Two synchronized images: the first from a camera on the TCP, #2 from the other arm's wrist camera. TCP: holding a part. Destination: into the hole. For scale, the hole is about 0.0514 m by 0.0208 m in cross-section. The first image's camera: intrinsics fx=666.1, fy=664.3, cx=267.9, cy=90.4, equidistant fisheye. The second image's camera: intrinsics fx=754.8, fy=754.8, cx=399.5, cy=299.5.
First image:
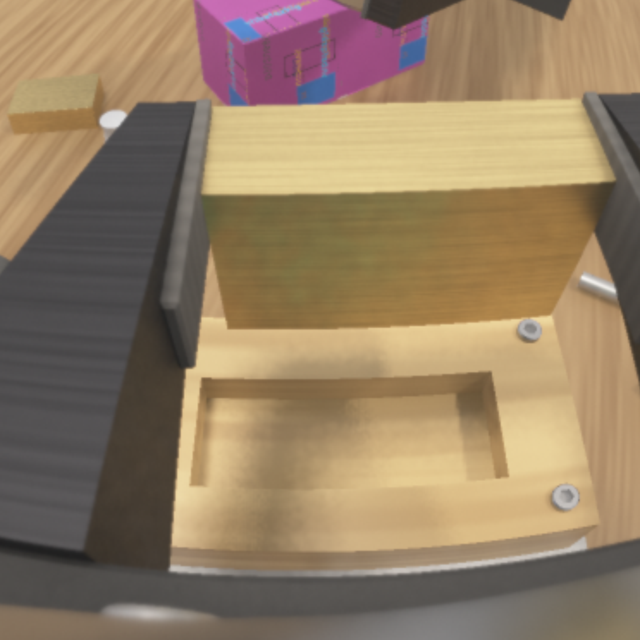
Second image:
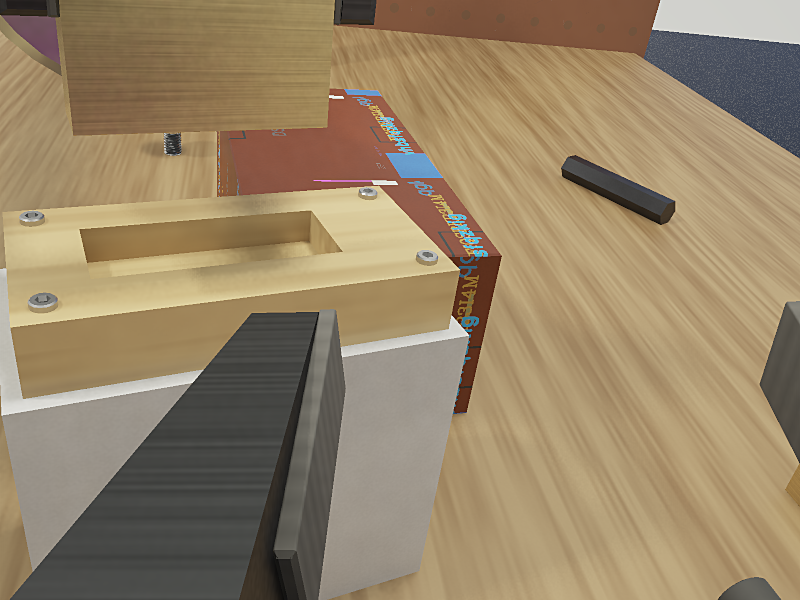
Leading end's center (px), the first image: (389, 285)
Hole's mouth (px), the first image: (349, 431)
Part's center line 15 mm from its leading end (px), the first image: (400, 218)
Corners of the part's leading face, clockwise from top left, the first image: (233, 249), (530, 239), (550, 316), (227, 329)
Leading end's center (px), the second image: (200, 120)
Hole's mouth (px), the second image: (213, 240)
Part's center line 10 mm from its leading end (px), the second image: (199, 64)
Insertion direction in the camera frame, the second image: [-0.13, 0.84, 0.52]
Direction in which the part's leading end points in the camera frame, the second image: [-0.11, 0.87, 0.48]
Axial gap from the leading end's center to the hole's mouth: 30.1 mm
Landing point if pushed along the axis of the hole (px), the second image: (202, 263)
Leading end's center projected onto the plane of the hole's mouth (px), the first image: (373, 384)
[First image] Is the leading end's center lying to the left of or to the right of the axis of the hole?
Right
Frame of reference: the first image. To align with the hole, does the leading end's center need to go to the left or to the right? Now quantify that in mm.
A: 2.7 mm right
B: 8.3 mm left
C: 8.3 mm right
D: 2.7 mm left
D
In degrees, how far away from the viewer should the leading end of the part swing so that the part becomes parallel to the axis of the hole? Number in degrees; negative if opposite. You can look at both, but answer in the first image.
-3.0
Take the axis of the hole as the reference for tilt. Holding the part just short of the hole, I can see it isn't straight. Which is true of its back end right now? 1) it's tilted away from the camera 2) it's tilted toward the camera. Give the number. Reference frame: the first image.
2
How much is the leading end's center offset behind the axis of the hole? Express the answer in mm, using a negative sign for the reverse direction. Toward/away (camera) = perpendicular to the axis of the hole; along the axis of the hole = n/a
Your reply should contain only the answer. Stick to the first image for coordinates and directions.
+9.7
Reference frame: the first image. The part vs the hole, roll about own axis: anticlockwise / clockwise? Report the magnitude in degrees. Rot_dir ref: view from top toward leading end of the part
0.2° anticlockwise
